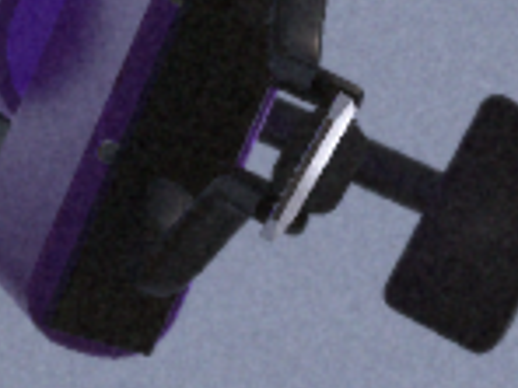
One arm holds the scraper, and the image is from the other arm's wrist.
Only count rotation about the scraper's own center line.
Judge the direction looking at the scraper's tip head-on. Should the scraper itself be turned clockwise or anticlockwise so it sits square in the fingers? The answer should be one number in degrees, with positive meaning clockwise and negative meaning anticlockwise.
-5
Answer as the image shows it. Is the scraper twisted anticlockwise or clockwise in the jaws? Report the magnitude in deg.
clockwise, 5°
